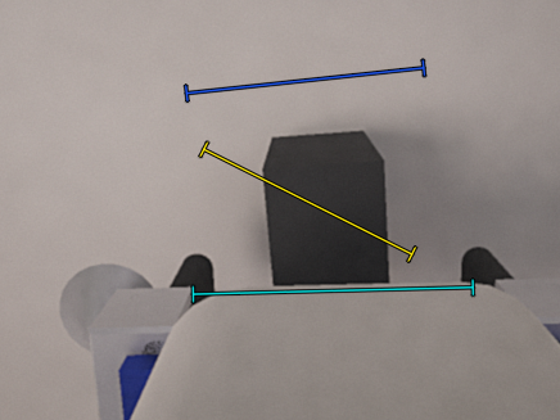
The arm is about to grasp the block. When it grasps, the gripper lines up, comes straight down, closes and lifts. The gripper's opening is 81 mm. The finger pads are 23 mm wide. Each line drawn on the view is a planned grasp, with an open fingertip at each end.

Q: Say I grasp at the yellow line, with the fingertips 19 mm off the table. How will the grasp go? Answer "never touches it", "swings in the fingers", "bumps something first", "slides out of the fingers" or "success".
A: success
